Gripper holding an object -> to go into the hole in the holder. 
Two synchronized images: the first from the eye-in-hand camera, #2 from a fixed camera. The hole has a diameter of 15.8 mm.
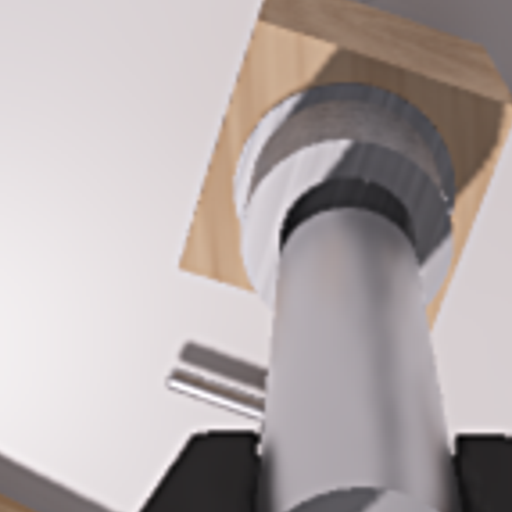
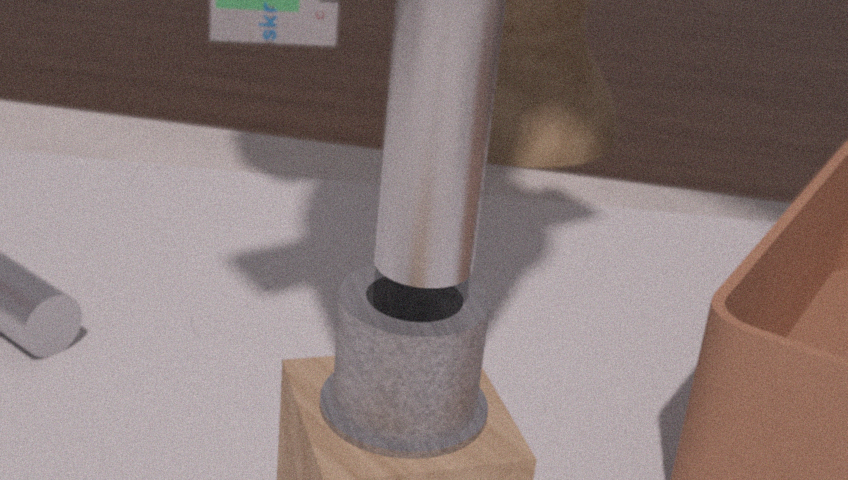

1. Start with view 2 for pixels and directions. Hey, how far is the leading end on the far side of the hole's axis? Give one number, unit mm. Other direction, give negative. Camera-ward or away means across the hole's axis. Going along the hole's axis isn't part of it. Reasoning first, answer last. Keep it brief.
View 2: leading end at (423, 263), hole at (414, 297)
View 1: leading end at (347, 275), hole at (347, 242)
Let g be the gap along the axis, d the offset away from view 2's camera, and s the offset to the right in view 2
s ≈ 0.9 mm
In view 2 it looks 5.4 mm out along the axis: 0.87 g + 0.49 d = 5.4
In view 1 it looks 3.6 mm out along the axis: 0.33 g - 0.72 d + 0.61 s = 3.6
Solving: g = 6.8 mm, d = -1.1 mm
So: -1.1

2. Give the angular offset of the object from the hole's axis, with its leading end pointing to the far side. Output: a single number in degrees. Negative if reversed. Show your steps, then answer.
If it were straight, the object would be seen about 62° from end-on
It's seen about 62° from end-on
Its back end leans 62 - 62 = 0°
So: 0
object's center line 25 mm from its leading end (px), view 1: (351, 368)
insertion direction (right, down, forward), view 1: [-0.03, -0.42, 0.91]
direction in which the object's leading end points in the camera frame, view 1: [-0.03, -0.42, 0.91]
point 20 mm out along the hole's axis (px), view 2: (426, 184)
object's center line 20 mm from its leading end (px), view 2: (435, 146)
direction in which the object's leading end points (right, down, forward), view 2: [-0.09, 0.89, 0.45]
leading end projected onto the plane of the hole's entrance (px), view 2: (419, 301)
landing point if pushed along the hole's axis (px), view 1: (347, 254)
